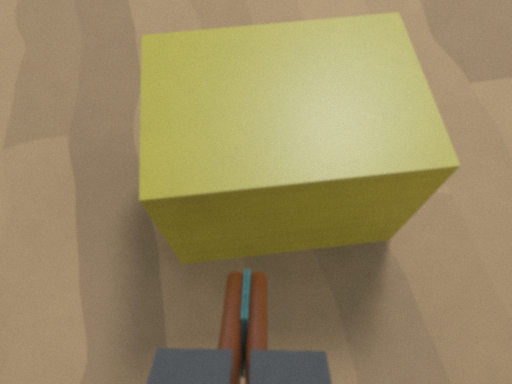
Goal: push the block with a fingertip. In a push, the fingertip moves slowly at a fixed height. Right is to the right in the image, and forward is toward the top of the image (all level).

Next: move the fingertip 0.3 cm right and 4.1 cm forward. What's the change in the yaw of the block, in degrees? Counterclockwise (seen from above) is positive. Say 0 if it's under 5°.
-8

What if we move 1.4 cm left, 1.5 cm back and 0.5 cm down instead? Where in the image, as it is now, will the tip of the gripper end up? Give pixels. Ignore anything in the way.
(196, 356)

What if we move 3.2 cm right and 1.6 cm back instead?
(371, 358)
